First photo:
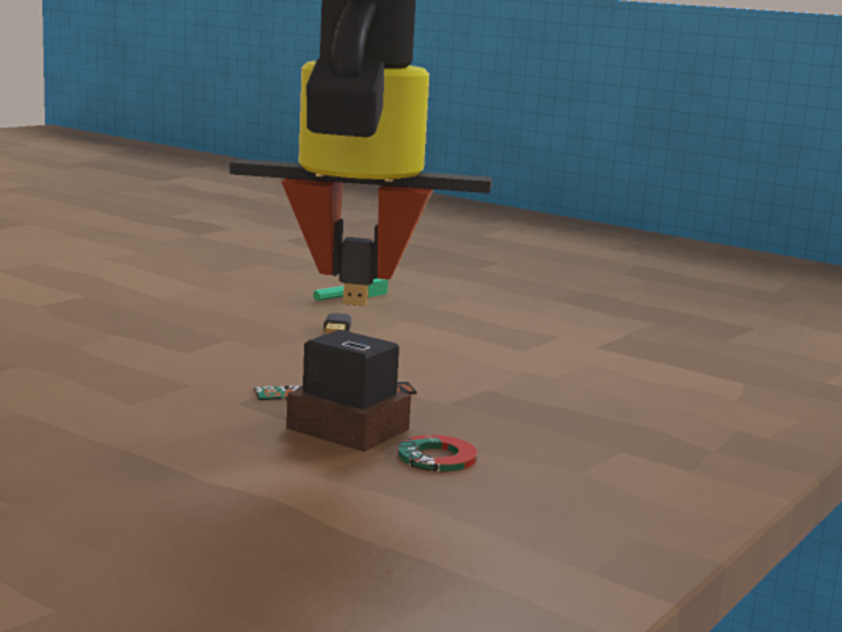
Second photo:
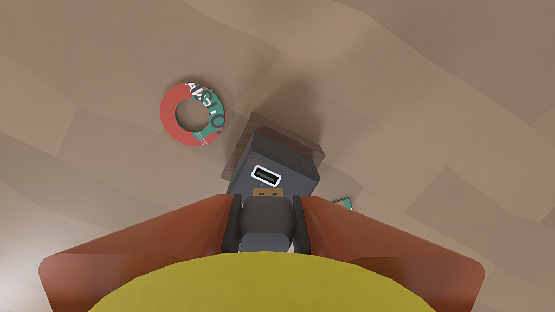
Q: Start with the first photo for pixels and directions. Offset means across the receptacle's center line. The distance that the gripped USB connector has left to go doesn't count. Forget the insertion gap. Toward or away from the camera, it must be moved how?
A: Away from the camera

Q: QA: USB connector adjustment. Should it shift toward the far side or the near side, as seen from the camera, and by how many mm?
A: Far side, 3.0 mm

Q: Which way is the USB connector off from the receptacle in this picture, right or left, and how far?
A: Left, 1.6 mm

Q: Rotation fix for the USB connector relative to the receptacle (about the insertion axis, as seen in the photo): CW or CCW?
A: CW

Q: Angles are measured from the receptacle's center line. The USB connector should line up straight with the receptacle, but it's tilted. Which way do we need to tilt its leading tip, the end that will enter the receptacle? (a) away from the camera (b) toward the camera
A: b

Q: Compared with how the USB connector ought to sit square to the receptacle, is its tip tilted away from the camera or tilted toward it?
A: Away from the camera
